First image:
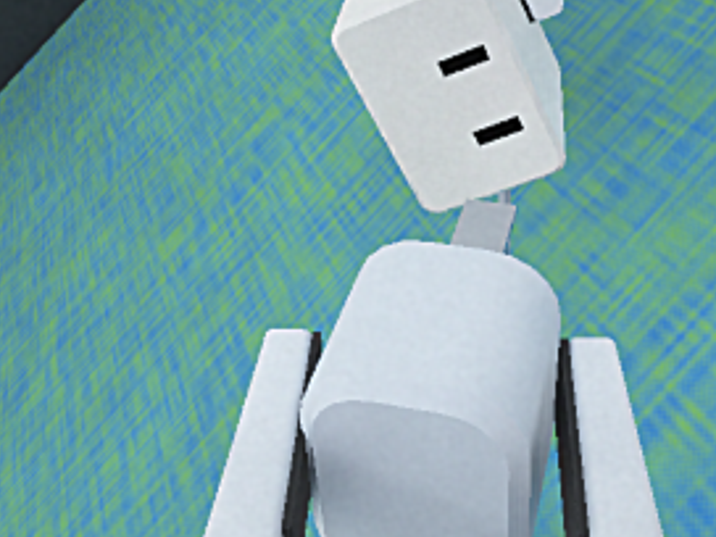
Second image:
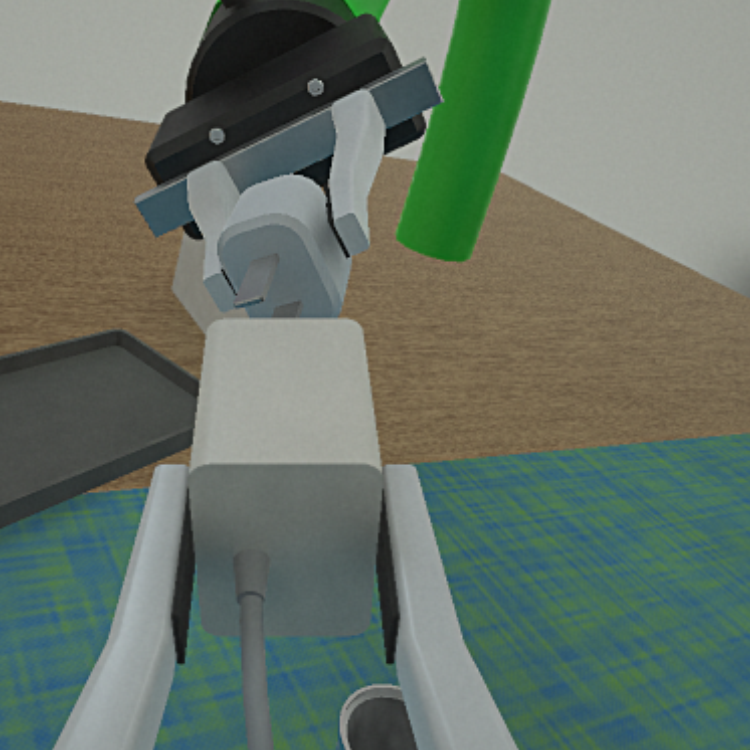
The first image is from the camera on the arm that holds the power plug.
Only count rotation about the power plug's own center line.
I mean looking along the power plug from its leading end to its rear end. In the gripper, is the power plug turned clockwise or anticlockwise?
Clockwise
